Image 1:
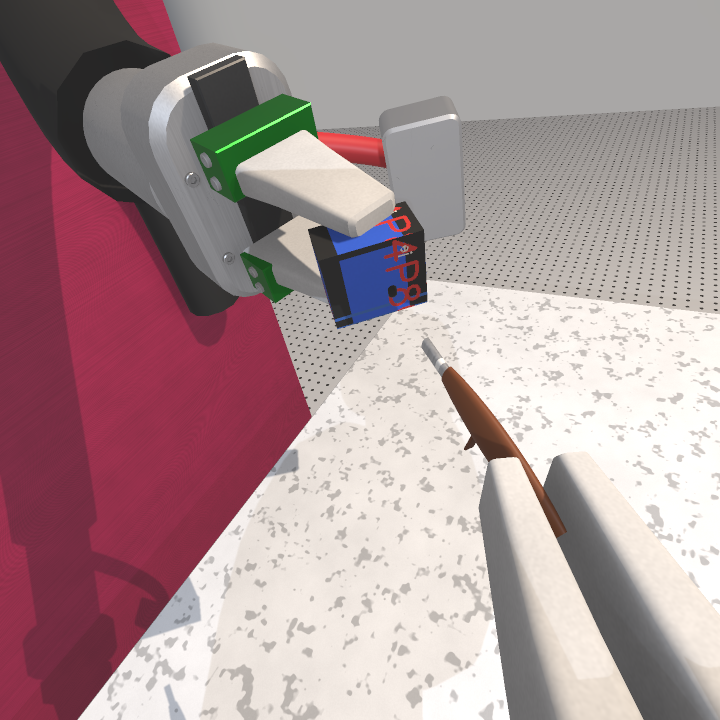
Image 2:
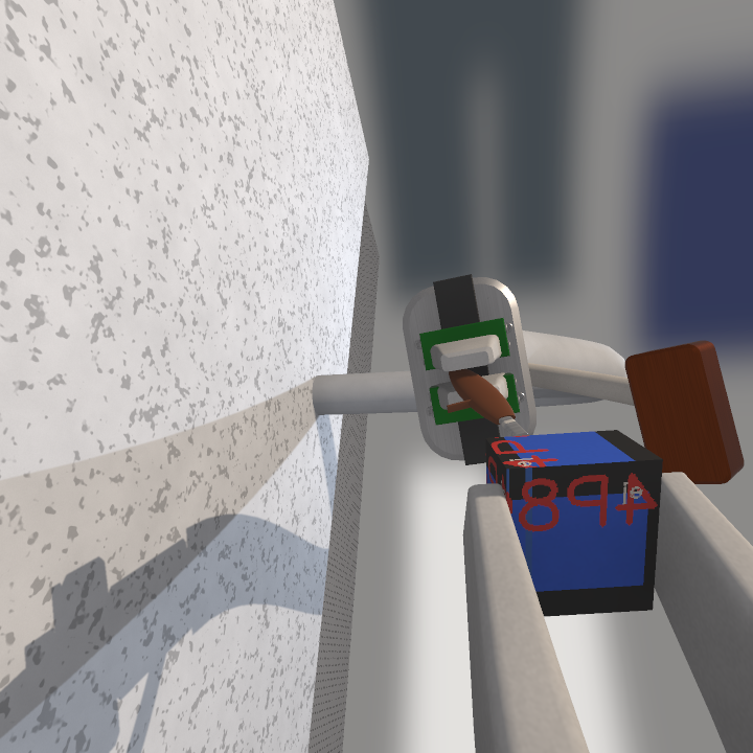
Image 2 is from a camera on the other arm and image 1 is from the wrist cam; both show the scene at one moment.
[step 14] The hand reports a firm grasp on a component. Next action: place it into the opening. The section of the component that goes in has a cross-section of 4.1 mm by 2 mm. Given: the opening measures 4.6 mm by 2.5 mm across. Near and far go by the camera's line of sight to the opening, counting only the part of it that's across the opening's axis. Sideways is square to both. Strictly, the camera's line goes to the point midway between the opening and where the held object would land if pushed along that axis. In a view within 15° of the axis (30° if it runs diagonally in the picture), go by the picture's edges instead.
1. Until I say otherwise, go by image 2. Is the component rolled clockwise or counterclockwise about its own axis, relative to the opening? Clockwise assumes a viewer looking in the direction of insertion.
Clockwise
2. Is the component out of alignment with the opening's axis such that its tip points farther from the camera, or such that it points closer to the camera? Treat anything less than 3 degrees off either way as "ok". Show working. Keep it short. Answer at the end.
Tip at [521, 436]
50 mm back along its center line: [457, 372]
If it were straight, that would be at [481, 391]
The difference has a component of 31.1 px closer to the camera
At about 2.59 px/mm, that's 31.1 / 2.59 = 12.0 mm
Its rear end leans asin(12.0 / 50) = 14° that way, so its tip points farther from the camera
So: Farther
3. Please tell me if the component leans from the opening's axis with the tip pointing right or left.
Right
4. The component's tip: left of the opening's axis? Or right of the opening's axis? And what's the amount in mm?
Right, 6.1 mm
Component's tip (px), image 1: [425, 342]
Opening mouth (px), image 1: [392, 291]
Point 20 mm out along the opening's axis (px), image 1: [414, 336]
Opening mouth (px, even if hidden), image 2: [527, 484]
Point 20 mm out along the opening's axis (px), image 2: [502, 450]
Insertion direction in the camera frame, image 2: [0.01, 0.21, -0.98]
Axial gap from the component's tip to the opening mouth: 29.7 mm
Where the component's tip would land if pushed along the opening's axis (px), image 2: [563, 483]
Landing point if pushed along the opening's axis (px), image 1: [389, 272]
